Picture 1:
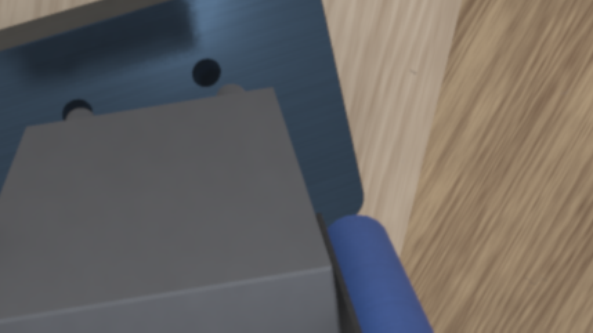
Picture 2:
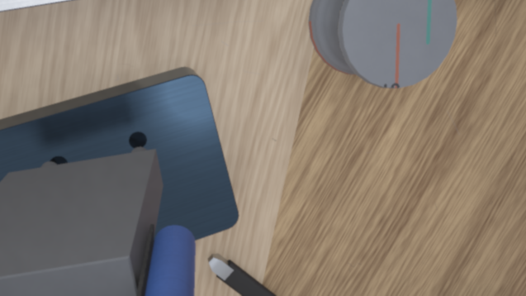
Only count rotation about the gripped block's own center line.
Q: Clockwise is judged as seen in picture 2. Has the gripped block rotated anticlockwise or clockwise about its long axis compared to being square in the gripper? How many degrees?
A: anticlockwise, 9°
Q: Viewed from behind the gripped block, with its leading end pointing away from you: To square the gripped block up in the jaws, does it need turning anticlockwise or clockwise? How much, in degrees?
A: clockwise, 9°
